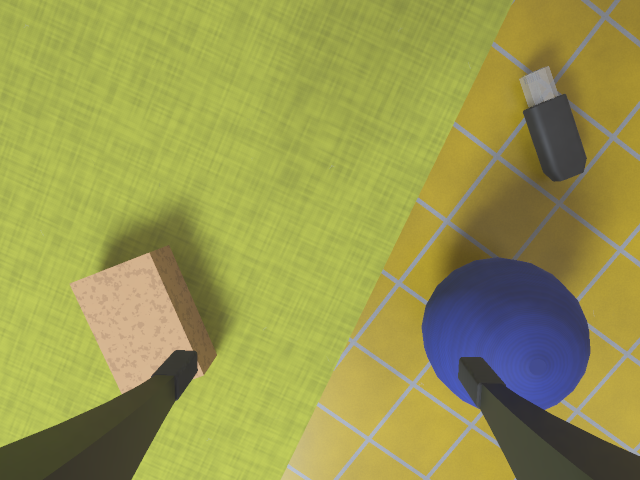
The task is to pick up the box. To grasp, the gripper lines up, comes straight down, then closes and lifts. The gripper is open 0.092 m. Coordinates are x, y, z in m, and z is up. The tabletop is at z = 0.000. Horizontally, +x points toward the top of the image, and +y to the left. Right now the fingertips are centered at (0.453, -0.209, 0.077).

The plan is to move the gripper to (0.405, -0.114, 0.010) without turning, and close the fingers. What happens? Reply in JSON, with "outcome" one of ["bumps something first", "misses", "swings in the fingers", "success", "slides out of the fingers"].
{"outcome": "slides out of the fingers"}

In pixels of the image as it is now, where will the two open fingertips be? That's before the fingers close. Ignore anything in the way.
(65, 392) and (236, 396)
